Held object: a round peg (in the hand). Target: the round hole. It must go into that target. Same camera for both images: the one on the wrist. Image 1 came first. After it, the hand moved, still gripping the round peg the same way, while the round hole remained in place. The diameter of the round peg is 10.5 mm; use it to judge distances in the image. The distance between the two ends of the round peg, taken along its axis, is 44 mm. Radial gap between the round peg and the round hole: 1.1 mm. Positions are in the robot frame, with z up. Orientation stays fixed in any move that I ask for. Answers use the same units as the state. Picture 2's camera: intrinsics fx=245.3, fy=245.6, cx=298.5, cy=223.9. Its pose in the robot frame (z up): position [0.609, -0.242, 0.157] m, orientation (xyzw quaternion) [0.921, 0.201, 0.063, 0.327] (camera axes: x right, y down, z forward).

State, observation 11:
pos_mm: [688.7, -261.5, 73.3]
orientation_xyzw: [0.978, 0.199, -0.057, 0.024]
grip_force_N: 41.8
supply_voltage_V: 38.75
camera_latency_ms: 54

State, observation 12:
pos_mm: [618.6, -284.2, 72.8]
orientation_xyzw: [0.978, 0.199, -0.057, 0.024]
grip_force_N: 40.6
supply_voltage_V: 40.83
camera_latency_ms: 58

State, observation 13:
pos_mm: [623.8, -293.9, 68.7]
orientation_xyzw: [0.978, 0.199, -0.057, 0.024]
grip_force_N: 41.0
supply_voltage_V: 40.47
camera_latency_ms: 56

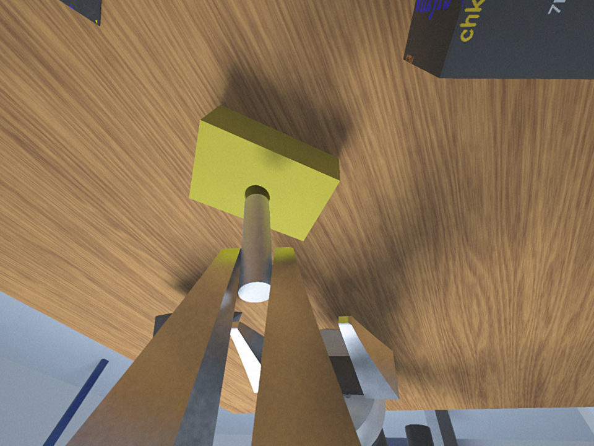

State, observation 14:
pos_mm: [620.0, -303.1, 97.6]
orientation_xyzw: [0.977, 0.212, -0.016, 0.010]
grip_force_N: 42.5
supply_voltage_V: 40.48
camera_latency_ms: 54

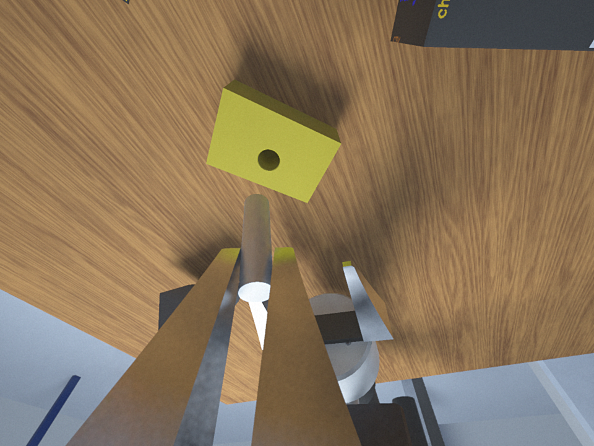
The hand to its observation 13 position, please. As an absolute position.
[623.8, -293.9, 68.7]
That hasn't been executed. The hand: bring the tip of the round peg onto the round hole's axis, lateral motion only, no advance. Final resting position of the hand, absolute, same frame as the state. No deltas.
[620.3, -303.8, 97.6]
